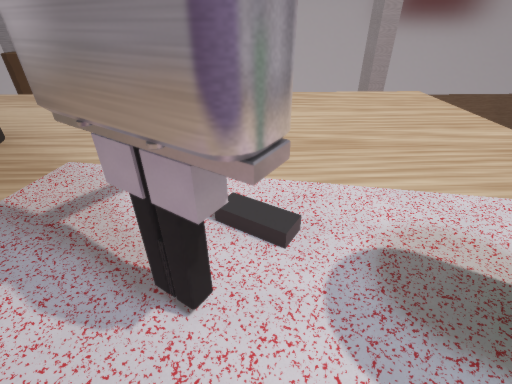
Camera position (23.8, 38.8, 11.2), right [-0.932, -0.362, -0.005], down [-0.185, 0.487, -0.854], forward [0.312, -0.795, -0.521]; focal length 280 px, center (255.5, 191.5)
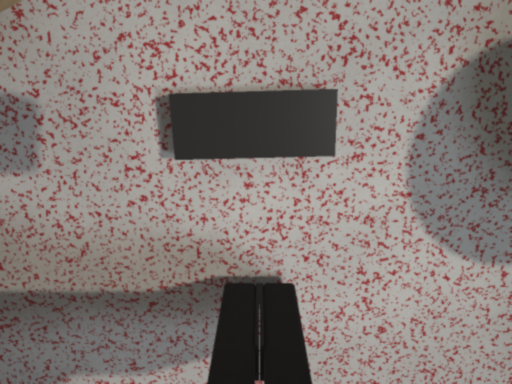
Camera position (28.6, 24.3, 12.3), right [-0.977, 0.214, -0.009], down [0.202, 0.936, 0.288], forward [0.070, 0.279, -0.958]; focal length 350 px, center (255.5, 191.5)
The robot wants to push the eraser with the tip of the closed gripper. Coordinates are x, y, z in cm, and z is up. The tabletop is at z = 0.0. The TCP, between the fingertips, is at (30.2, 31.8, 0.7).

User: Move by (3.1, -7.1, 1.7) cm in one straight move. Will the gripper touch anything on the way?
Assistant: No.
